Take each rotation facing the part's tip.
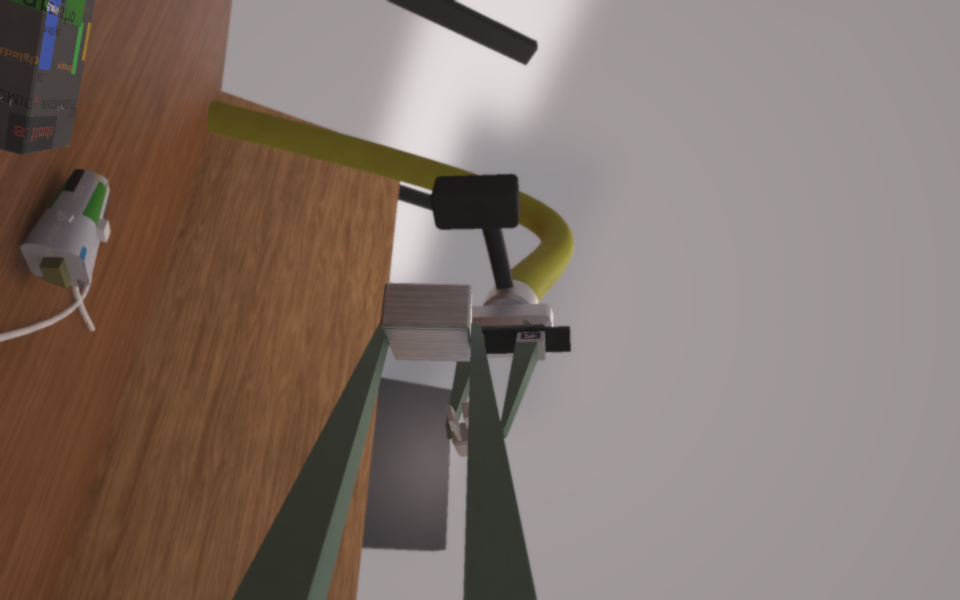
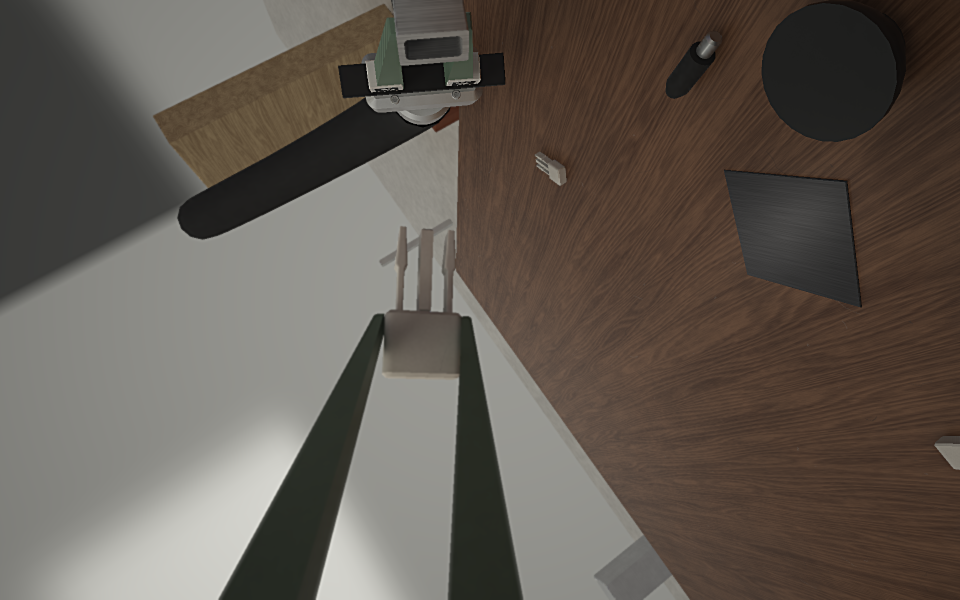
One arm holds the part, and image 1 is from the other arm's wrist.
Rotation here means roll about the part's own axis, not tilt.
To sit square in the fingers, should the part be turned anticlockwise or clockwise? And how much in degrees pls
Clockwise, 11 deg
